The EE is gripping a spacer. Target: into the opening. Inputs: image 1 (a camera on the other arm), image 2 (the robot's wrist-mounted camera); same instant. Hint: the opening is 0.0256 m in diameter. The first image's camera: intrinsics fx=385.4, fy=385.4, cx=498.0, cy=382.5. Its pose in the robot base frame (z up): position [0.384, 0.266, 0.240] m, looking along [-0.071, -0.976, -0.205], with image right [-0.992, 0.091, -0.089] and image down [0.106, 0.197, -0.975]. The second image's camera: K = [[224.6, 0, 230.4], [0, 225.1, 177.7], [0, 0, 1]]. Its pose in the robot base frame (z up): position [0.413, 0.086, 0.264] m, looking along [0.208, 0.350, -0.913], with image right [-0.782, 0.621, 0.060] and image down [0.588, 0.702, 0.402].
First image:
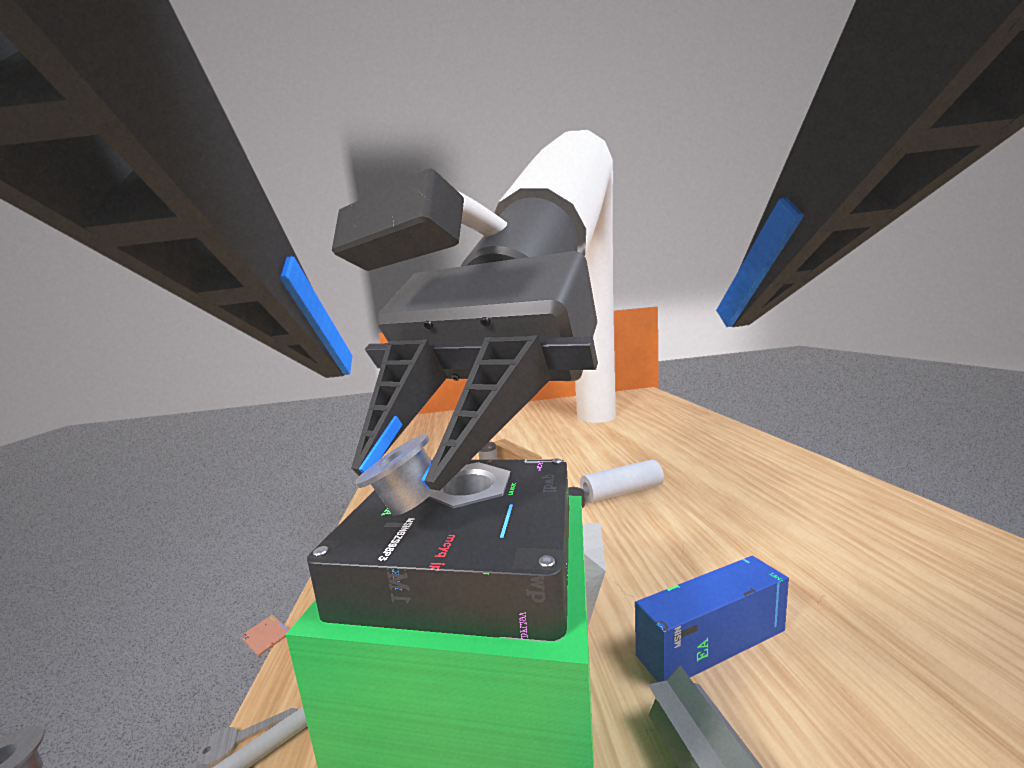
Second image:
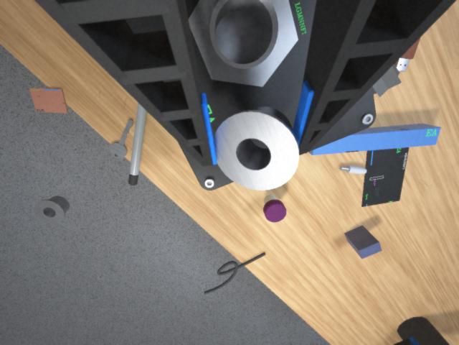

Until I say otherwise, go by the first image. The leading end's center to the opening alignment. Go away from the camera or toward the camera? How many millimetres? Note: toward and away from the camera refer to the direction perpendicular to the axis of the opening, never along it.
35.6 mm away

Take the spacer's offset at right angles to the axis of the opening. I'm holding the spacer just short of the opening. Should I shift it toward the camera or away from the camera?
I should shift it away from the camera.

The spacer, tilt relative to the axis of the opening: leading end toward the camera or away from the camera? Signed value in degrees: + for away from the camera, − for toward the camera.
-8

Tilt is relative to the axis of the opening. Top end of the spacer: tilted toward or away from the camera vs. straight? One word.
away

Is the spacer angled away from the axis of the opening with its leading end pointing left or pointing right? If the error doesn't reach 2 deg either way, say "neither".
right
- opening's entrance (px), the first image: (467, 481)
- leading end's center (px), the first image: (417, 494)
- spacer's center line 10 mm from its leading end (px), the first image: (404, 475)
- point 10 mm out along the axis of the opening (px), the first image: (465, 463)
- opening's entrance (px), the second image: (244, 30)
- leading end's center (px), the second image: (264, 134)
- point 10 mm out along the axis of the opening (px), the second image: (247, 25)
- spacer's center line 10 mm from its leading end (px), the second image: (259, 144)
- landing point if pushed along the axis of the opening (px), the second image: (258, 127)
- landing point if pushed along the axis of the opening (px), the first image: (422, 527)

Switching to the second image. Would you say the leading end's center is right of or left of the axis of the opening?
right

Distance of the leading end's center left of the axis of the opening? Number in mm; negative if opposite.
-8.4
